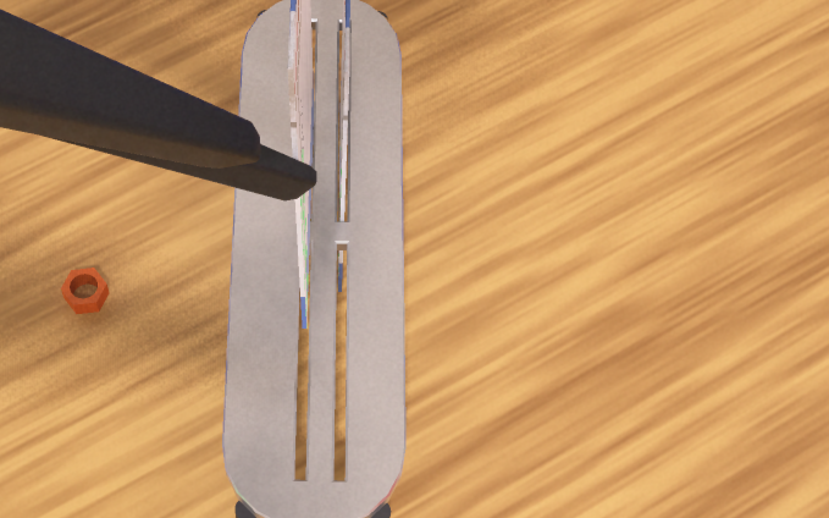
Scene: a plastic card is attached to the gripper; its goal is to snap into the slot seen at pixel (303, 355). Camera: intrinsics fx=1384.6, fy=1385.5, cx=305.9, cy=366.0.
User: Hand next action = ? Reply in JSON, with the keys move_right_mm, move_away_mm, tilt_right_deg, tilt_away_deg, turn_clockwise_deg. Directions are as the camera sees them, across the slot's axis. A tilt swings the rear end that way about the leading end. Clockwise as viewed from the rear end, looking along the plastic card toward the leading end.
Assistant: {"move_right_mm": -1.5, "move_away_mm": -27.5, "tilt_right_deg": 1, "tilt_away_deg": 1, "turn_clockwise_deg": -1}
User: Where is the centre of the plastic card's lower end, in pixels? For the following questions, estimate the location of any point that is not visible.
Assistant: (308, 214)
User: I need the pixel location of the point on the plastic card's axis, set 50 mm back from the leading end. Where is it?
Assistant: (302, 69)
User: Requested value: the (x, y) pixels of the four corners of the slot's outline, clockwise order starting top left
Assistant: (300, 242), (310, 242), (305, 478), (294, 478)
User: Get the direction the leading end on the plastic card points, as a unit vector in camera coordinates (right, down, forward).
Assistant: [0.02, 0.42, 0.91]
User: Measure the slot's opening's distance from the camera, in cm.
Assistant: 29.2 cm
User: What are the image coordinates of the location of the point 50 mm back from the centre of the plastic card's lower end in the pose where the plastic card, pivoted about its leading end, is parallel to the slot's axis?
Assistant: (307, 66)
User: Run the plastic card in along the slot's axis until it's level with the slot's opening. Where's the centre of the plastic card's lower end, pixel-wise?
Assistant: (308, 242)
